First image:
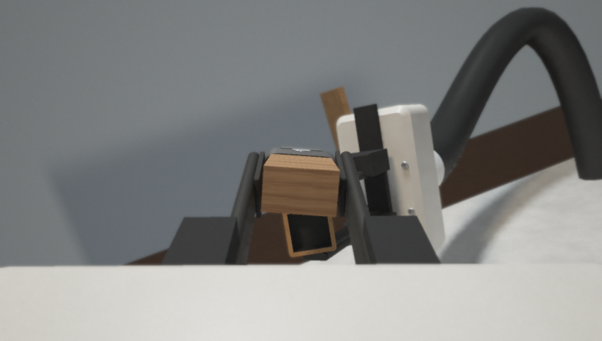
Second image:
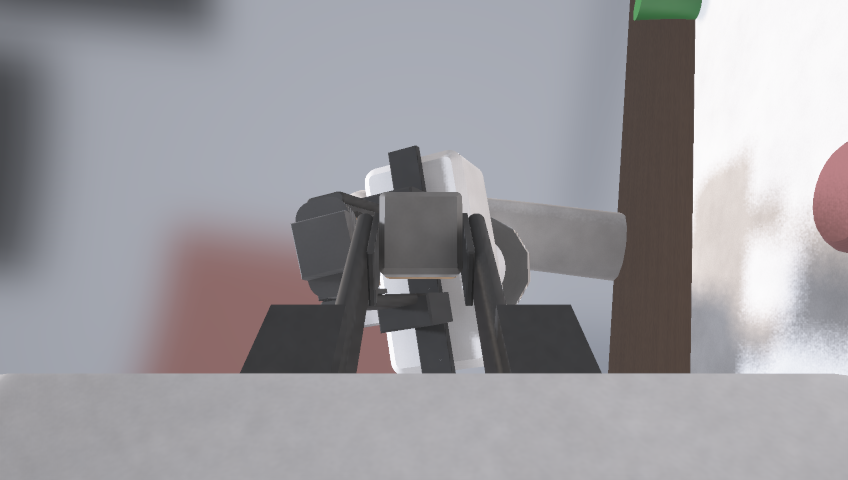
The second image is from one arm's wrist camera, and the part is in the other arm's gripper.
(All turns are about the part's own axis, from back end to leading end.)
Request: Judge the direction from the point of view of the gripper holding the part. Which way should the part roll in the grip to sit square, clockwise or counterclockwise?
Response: counterclockwise
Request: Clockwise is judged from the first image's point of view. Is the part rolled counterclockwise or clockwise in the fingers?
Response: clockwise
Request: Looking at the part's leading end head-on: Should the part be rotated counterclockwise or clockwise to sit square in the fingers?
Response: clockwise
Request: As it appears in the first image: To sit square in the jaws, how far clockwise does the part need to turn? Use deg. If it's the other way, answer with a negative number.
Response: -4
